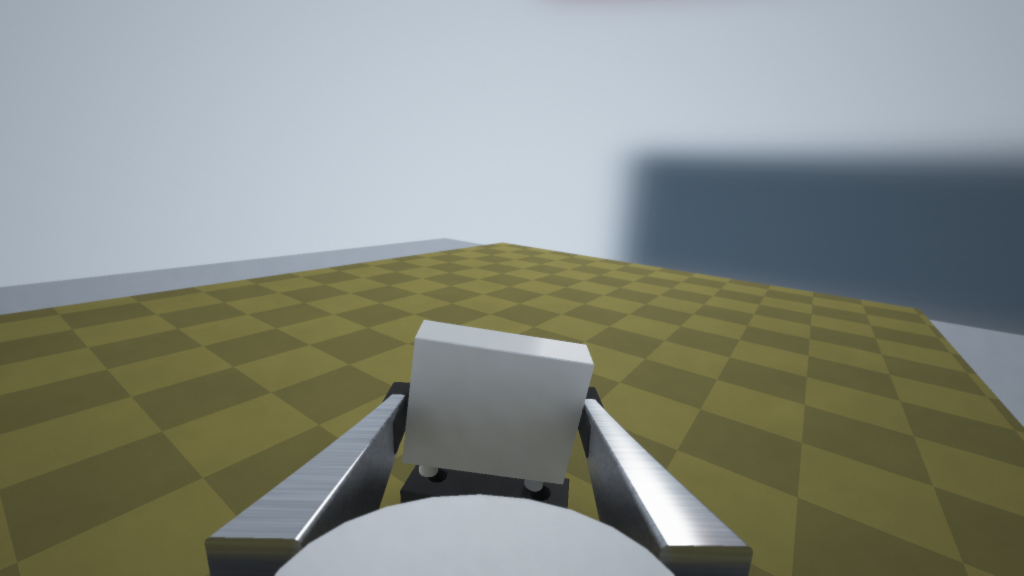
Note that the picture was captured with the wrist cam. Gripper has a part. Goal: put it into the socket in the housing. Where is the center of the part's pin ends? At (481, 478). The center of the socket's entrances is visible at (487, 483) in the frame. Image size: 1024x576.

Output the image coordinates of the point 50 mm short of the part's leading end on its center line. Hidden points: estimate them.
(500, 373)

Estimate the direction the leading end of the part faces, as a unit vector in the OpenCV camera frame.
[-0.17, 0.93, 0.32]

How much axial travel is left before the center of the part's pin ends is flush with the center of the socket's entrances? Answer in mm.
3.1 mm

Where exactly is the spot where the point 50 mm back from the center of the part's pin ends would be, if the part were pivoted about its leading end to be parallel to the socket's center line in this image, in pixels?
(485, 367)

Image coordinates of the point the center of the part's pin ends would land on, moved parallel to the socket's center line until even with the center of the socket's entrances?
(480, 484)

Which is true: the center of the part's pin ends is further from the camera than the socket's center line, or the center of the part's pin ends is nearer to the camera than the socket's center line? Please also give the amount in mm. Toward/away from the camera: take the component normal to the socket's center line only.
Nearer, 0.7 mm

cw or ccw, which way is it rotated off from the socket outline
ccw

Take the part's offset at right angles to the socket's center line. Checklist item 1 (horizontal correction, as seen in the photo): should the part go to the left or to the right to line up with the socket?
Right

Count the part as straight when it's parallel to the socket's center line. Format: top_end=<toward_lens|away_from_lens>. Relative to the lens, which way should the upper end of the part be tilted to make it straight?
top_end=away_from_lens
